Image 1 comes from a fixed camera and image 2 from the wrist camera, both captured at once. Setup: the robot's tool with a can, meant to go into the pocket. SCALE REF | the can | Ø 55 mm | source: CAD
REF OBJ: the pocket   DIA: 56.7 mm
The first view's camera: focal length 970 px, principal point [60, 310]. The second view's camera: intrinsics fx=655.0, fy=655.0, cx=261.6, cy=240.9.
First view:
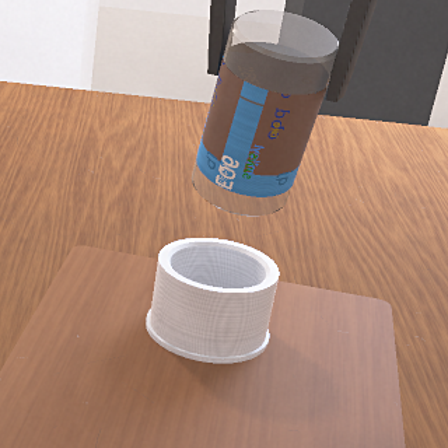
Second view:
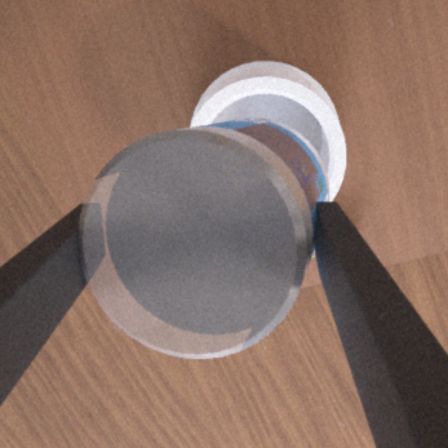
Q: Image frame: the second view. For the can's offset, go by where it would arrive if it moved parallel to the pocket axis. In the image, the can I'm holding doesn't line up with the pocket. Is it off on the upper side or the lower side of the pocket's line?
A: lower

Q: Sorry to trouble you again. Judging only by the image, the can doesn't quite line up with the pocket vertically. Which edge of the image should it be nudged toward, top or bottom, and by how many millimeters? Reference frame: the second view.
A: Top, 0.9 mm

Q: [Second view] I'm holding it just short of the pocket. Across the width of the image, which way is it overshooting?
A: To the left.

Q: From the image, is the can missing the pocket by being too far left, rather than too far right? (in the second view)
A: Yes

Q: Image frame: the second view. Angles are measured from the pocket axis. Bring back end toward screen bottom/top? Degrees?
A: Toward screen bottom, 9°

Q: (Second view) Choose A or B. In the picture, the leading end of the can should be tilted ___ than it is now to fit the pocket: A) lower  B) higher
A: B

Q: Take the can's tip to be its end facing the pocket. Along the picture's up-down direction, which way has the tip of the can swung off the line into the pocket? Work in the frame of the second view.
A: Downward

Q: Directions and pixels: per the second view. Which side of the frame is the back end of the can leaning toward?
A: Left

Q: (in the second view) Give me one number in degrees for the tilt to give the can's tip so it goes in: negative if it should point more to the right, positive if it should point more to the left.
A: +9°

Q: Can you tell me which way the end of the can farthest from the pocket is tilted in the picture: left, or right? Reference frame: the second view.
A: Left
